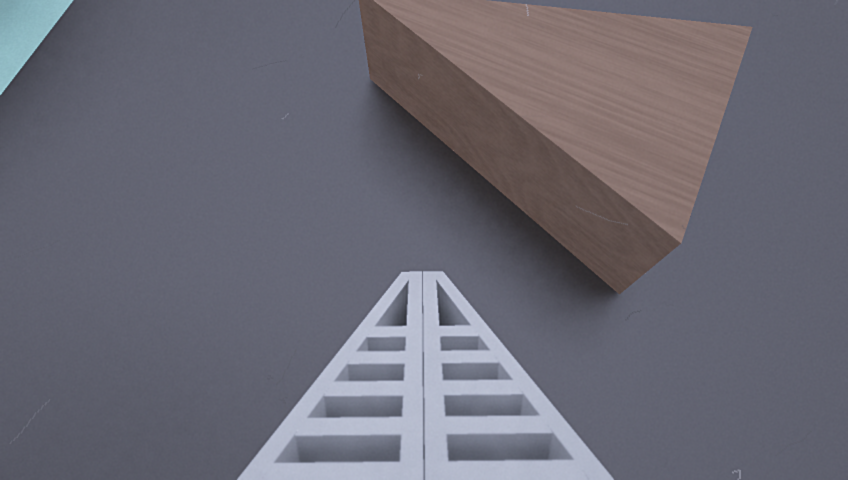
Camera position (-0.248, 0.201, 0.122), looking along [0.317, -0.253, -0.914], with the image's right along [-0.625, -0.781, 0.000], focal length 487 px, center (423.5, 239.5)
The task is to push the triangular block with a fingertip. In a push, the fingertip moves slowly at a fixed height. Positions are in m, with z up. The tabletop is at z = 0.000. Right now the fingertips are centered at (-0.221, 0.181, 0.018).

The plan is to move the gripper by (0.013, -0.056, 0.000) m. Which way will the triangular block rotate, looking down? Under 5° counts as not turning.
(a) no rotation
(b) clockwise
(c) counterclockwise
a

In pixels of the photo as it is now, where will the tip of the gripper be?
(559, 125)

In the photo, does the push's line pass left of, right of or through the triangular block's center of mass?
Through it

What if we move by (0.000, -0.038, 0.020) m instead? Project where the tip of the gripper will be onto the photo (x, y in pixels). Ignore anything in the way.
(566, 152)

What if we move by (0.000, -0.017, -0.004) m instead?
(479, 253)
